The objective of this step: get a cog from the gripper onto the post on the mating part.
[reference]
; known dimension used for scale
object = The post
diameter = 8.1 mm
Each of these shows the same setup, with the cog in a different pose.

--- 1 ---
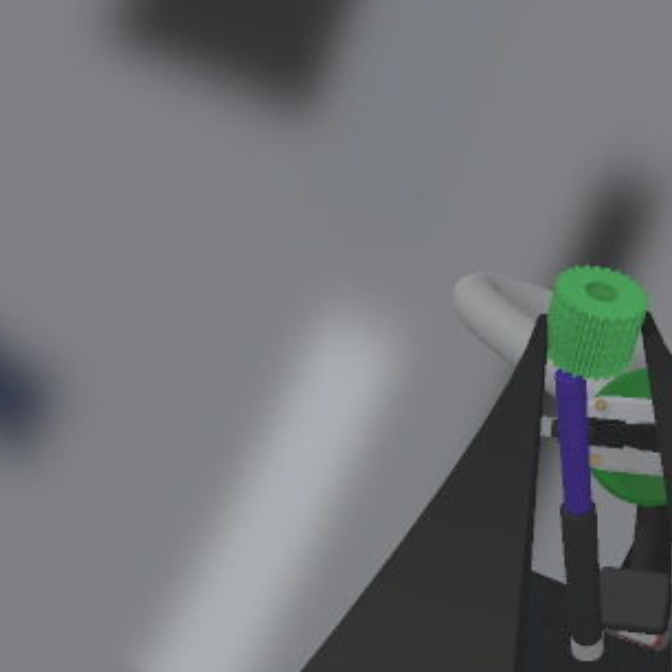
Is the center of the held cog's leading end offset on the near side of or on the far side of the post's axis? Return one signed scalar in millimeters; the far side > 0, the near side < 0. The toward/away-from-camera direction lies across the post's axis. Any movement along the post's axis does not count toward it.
-0.8

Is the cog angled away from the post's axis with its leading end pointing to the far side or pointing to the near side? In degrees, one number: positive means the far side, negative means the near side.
10
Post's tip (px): (570, 372)
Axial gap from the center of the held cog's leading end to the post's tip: 6.5 mm

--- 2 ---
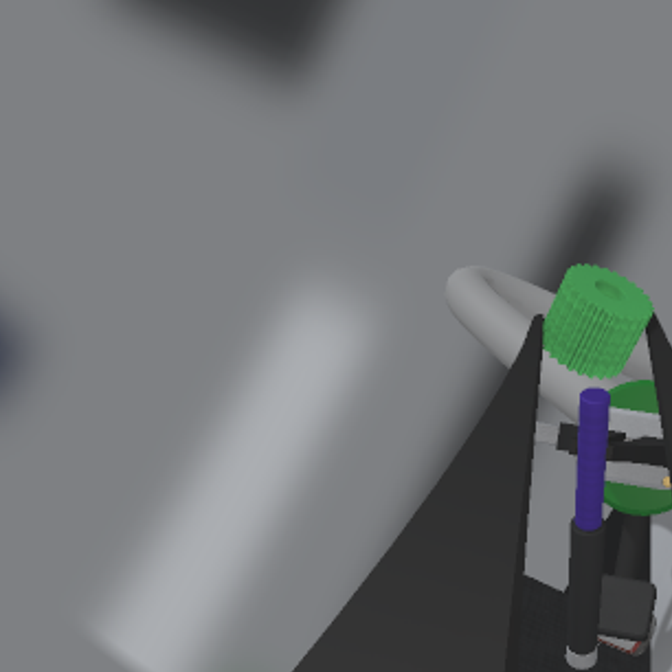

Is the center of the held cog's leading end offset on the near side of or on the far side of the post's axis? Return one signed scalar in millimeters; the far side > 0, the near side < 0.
-1.8

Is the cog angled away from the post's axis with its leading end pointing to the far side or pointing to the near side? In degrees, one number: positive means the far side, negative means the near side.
2
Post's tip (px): (595, 394)
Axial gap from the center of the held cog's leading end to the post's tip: 14.2 mm

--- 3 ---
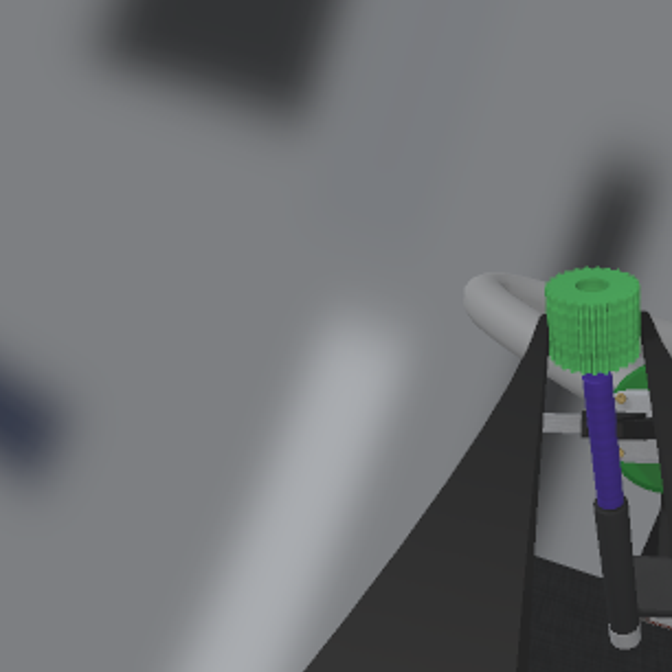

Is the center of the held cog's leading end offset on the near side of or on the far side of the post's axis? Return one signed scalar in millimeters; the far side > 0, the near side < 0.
-8.3

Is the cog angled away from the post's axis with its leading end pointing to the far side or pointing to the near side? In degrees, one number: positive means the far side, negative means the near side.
-1
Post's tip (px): (597, 374)
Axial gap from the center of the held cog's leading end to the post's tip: 11.6 mm

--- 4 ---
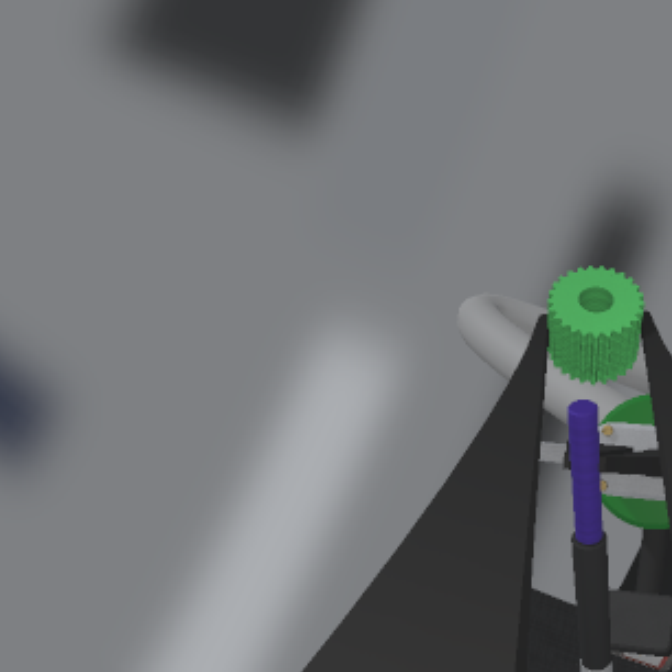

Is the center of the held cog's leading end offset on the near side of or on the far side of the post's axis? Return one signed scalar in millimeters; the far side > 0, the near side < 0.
2.1

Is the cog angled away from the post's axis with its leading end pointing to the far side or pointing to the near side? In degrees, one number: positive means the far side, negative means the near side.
24
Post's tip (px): (582, 406)
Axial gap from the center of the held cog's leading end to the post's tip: 15.9 mm
